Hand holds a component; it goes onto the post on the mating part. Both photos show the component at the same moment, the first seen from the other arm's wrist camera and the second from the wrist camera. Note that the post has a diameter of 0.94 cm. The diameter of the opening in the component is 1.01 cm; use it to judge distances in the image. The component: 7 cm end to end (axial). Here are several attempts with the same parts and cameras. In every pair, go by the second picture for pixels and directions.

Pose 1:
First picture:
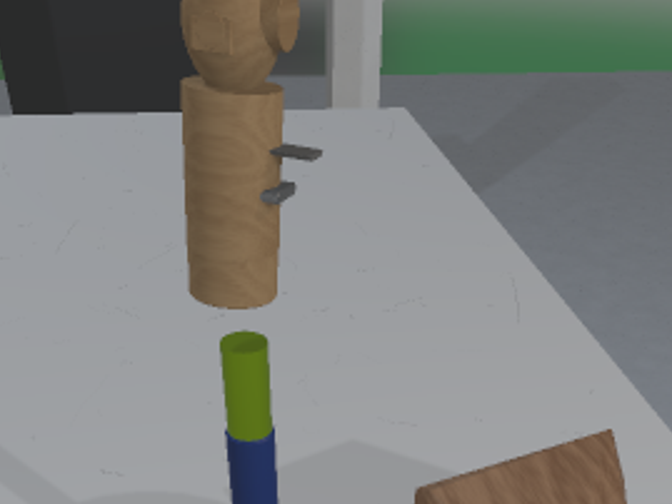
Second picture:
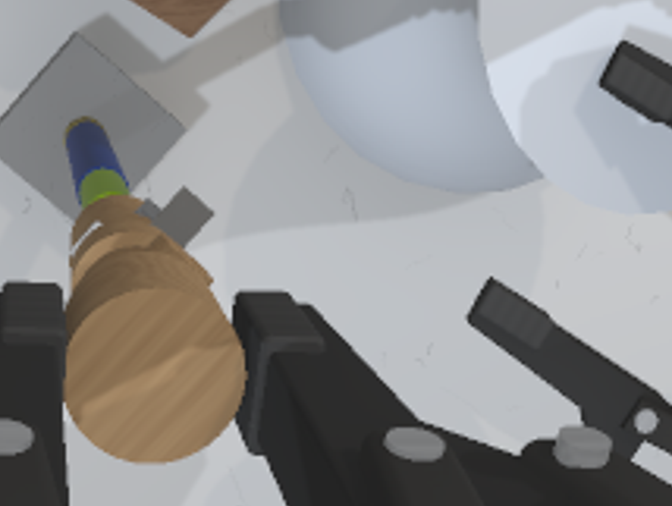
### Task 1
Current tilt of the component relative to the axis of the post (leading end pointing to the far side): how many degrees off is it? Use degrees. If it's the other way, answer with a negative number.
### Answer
5
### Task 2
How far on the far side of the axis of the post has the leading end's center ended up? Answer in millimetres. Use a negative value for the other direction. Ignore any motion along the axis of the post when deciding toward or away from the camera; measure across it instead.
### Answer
1.5
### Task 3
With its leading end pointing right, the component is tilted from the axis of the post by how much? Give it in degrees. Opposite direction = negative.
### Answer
1
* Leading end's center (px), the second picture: (118, 242)
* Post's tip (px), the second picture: (111, 218)

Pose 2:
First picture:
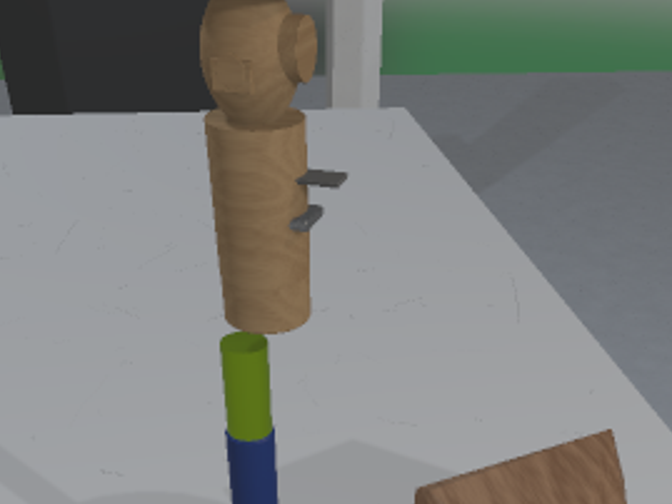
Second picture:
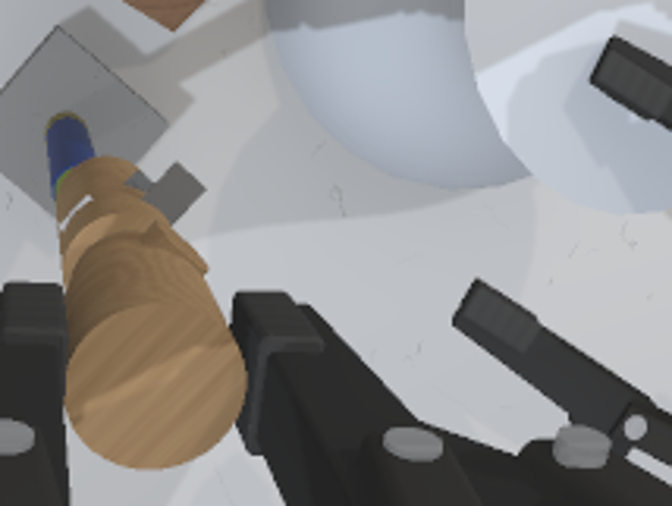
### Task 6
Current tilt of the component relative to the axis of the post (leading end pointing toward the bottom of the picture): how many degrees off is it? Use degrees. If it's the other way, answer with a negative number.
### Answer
-1
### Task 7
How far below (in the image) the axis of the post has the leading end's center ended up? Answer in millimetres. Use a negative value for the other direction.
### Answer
-4.2
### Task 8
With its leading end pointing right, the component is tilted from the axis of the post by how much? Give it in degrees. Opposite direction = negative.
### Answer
0
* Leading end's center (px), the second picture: (105, 203)
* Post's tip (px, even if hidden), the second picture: (84, 218)

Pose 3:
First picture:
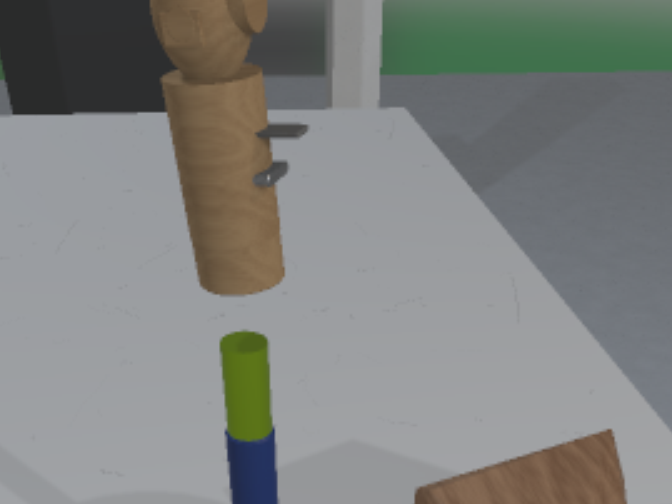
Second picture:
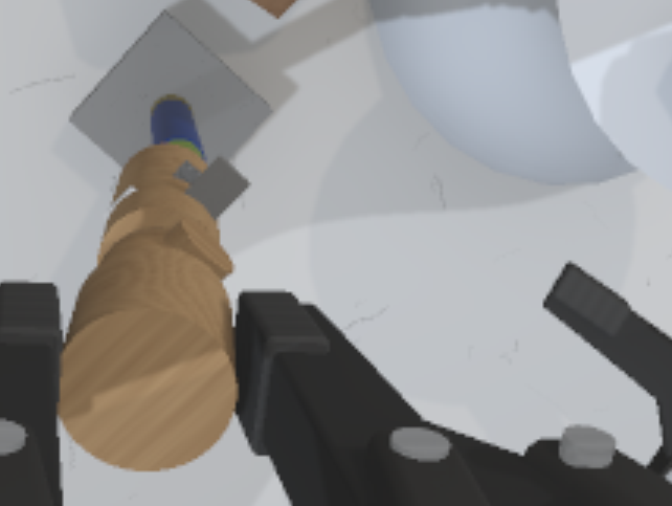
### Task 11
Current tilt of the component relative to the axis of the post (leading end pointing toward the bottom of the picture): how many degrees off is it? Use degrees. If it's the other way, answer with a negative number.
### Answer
-4
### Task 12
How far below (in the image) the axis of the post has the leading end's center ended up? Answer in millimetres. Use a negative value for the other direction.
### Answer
-1.4
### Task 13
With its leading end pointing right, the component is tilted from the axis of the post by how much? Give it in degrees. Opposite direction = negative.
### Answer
3
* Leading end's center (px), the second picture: (166, 191)
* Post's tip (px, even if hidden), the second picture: (182, 185)

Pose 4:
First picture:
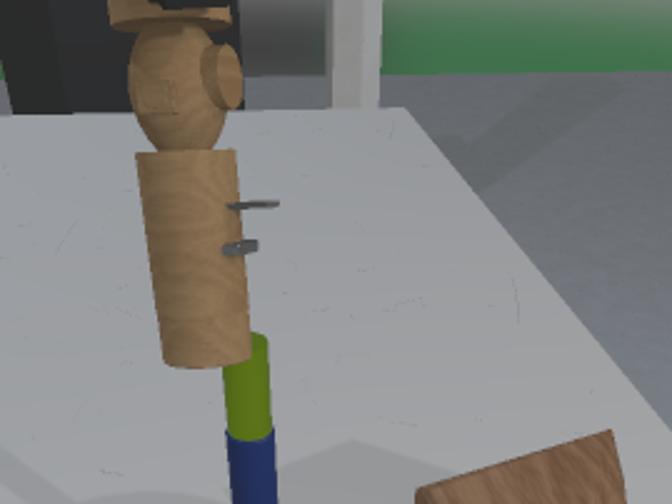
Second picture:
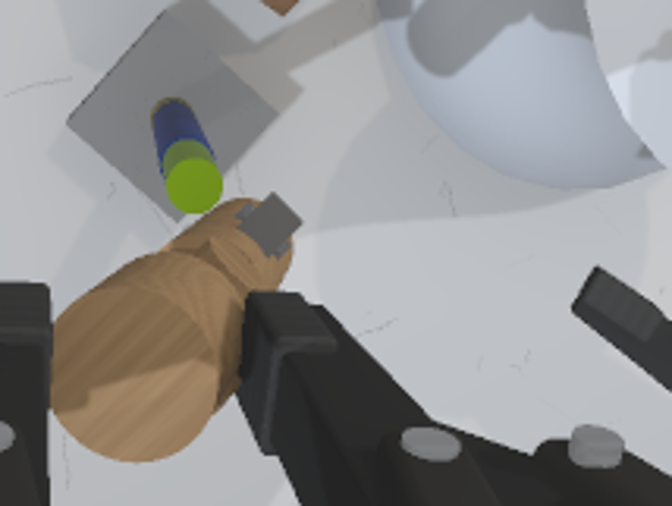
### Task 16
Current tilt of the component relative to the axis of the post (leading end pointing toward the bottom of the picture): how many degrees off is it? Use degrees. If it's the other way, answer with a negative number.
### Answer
3
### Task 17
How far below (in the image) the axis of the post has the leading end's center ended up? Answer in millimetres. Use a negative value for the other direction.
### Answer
9.2
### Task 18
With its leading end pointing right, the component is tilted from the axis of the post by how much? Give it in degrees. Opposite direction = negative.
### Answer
16
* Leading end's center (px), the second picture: (245, 246)
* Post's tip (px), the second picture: (194, 186)

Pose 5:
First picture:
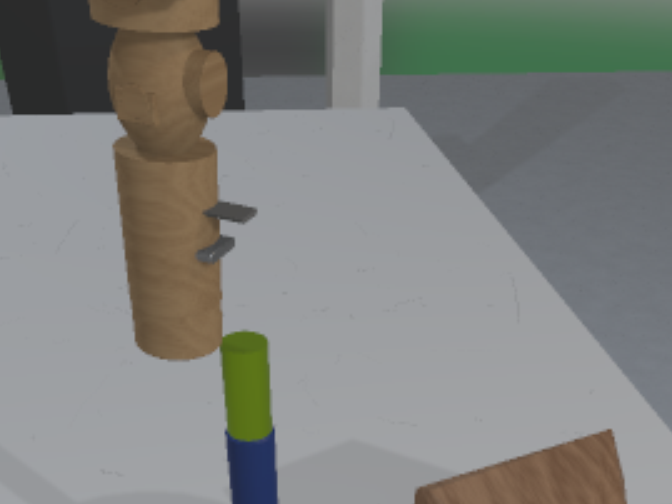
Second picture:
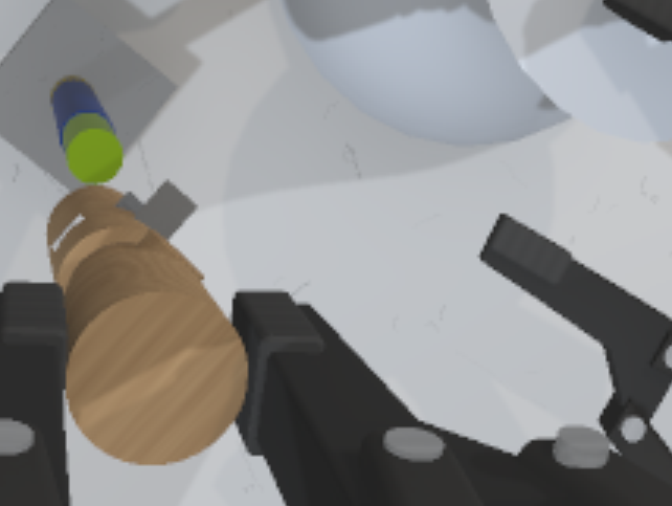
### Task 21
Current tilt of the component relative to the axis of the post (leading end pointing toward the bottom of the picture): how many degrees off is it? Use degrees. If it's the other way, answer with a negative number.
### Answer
2
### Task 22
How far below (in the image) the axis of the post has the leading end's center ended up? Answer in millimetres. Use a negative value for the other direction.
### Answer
12.4
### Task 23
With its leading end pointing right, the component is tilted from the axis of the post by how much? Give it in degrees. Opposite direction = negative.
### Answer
-1
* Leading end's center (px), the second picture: (95, 233)
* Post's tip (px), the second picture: (95, 156)
